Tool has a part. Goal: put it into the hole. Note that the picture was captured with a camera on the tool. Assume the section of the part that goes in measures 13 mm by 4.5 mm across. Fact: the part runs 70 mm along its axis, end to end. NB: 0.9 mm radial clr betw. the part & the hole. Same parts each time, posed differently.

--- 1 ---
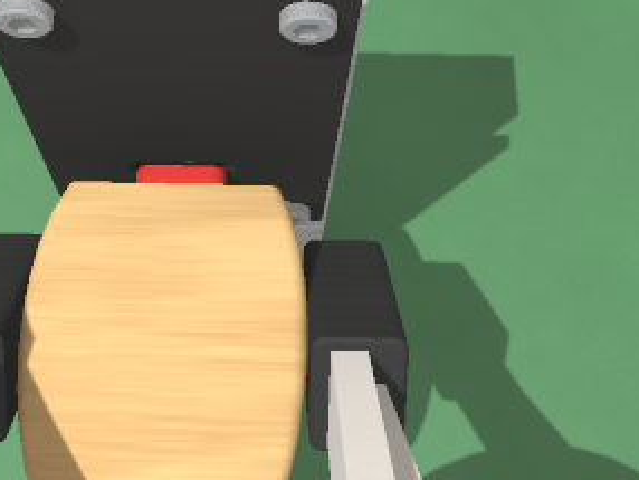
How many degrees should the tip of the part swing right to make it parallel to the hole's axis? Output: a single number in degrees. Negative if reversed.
0

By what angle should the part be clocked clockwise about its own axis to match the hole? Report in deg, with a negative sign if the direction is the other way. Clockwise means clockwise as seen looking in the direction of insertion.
0

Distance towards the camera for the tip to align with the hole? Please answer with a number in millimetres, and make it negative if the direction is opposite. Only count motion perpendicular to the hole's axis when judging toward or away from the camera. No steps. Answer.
0.0

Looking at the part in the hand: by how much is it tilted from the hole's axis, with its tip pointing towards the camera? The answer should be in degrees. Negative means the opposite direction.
0

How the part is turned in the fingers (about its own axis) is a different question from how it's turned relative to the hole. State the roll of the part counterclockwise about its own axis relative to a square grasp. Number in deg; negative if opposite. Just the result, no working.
0
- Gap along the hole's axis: 0.2 mm

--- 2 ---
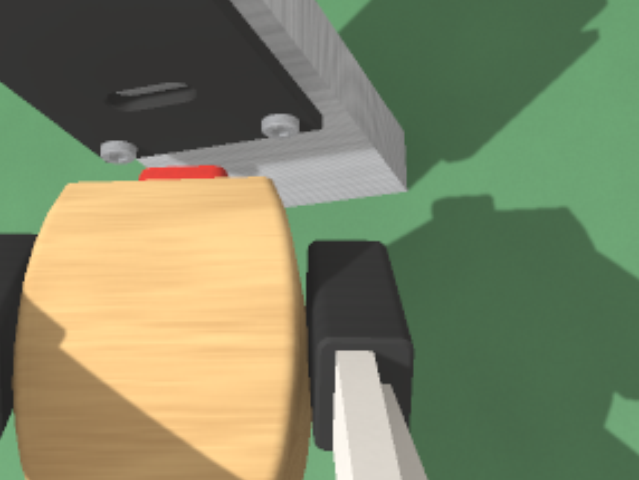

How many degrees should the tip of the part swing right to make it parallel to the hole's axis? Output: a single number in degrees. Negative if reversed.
0

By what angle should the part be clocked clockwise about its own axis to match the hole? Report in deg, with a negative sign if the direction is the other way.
-17

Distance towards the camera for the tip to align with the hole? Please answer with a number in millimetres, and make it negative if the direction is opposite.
-8.2

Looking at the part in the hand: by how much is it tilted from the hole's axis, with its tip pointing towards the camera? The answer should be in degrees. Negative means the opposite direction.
-2

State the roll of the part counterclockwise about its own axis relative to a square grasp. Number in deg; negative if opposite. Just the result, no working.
6
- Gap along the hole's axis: 15.9 mm

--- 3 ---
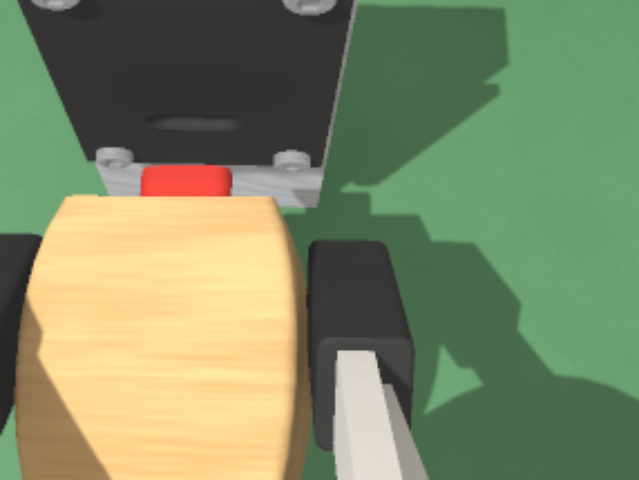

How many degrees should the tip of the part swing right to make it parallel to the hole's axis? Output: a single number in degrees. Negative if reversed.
0

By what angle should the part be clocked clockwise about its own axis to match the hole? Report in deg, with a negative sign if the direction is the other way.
7

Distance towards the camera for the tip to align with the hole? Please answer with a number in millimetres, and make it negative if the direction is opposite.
-12.4

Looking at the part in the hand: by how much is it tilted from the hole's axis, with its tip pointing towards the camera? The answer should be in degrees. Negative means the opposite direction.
4

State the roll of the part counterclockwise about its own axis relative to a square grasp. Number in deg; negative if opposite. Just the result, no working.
7
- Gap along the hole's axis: 11.8 mm

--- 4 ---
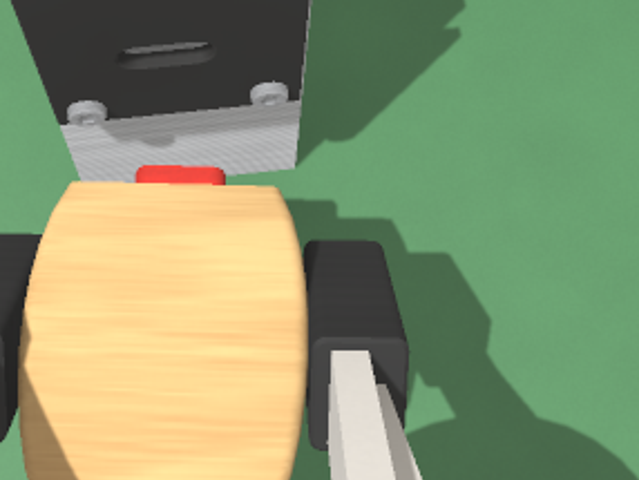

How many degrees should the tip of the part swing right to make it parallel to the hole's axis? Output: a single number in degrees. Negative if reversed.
-8

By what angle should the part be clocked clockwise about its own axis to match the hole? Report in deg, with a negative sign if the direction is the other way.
-1

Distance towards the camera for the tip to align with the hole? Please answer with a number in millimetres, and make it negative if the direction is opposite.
-0.6

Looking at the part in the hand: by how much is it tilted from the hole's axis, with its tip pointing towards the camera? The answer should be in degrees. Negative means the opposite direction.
0

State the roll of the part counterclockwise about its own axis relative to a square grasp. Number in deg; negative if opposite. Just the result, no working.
-1
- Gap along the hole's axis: 19.2 mm

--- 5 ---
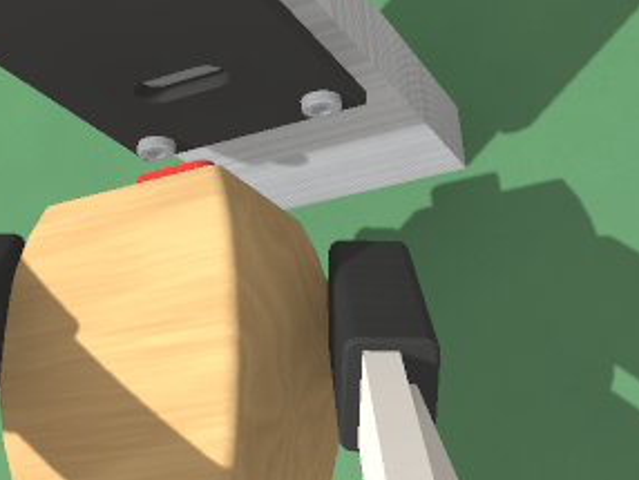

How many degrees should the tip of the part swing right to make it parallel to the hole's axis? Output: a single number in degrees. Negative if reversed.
0

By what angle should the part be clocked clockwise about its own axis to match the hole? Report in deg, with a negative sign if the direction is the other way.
0

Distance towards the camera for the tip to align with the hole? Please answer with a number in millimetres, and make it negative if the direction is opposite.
0.4

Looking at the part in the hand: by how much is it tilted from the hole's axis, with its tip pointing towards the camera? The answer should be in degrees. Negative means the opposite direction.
0

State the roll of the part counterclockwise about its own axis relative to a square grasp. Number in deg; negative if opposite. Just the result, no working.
28
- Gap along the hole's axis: 14.1 mm

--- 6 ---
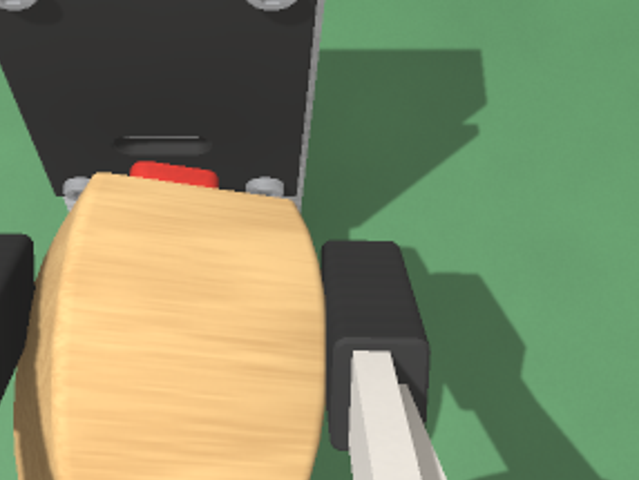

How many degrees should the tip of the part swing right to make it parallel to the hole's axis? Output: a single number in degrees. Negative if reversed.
-1

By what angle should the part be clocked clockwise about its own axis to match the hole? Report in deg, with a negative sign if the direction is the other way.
-20

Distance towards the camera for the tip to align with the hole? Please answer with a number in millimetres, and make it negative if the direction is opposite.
-7.4

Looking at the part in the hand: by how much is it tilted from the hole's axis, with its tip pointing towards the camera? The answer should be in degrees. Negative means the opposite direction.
2

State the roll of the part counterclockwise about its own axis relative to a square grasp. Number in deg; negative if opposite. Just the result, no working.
-20
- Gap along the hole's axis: 7.3 mm

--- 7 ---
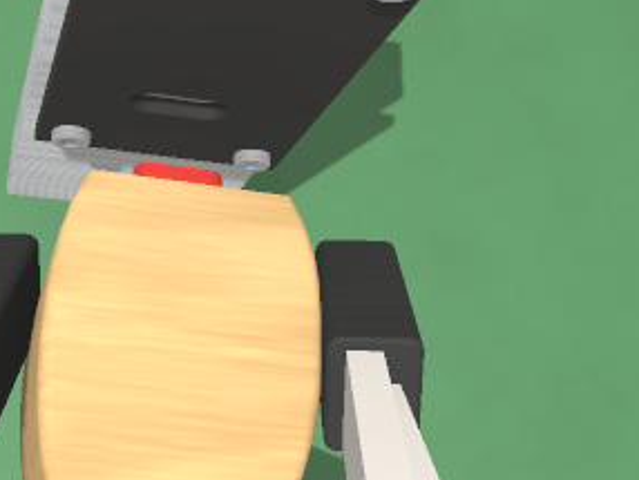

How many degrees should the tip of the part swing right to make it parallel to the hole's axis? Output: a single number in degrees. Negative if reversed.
-1

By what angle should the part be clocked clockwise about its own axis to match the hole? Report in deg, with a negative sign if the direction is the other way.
1

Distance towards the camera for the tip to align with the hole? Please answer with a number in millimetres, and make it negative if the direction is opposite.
-2.9

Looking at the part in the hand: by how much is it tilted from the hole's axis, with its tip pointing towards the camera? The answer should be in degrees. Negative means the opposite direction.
-2

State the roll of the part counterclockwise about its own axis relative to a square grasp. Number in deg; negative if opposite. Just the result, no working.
-15
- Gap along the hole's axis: 11.5 mm

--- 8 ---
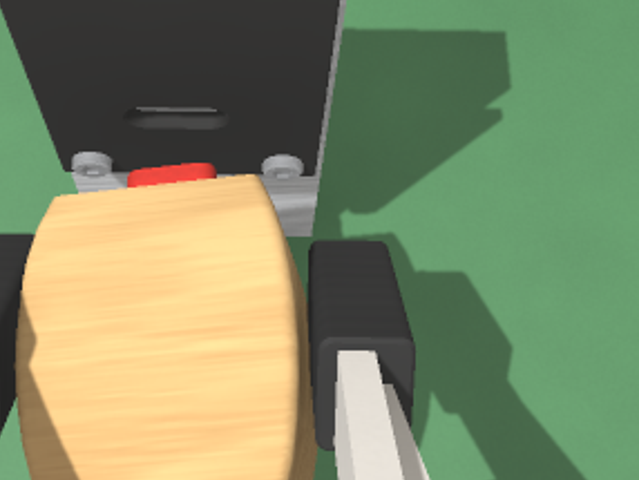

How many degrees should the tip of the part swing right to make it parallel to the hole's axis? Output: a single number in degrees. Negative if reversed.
5

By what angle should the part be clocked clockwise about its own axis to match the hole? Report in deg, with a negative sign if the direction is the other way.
8

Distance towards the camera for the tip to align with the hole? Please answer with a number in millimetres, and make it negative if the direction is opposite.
1.6

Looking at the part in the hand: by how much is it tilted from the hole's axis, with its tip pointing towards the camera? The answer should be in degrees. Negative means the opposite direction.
1

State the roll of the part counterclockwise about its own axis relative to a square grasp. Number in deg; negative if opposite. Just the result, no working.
8
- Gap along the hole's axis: 7.7 mm
